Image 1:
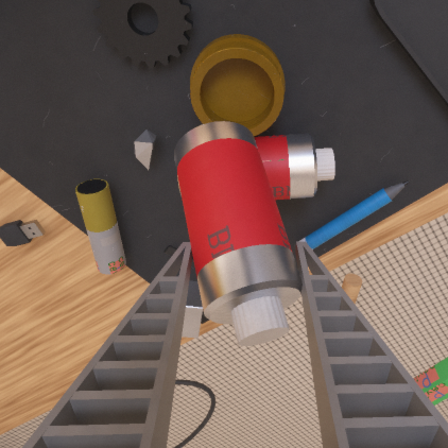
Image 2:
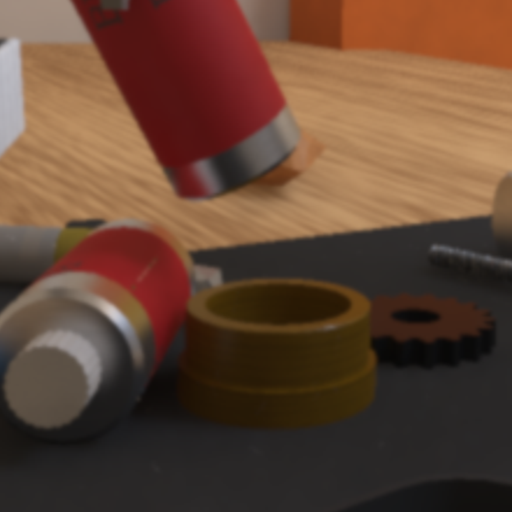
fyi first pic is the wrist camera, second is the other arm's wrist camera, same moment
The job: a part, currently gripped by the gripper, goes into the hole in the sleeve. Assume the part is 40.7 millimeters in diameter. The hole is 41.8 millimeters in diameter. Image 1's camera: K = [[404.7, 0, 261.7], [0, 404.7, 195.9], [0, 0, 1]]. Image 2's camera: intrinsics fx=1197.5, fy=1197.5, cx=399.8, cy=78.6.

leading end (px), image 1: [214, 147]
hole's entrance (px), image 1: [237, 96]
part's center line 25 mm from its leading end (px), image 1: [225, 187]
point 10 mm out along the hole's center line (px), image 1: [237, 102]
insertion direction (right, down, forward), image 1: [-0.04, -0.54, 0.84]
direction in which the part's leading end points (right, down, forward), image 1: [-0.26, -0.82, 0.51]
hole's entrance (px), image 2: [278, 302]
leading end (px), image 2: [241, 166]
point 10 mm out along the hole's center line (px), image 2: [279, 268]
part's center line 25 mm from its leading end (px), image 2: [202, 92]
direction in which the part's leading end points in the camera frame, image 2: [0.40, 0.87, 0.29]
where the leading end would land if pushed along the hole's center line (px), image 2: [238, 289]
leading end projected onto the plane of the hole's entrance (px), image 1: [218, 119]

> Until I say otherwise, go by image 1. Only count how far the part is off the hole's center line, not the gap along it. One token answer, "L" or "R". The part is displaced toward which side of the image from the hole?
L

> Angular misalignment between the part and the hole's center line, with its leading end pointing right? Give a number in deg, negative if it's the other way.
-16

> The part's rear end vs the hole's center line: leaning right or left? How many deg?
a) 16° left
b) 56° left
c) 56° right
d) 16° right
d

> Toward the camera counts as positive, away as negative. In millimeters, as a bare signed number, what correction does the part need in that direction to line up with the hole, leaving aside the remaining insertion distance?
15.0

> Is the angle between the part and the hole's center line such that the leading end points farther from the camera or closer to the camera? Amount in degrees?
23° closer

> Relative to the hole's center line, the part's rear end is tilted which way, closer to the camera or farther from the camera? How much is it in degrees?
23° farther

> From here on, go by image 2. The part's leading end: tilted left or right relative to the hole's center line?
right

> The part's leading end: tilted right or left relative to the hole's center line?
right
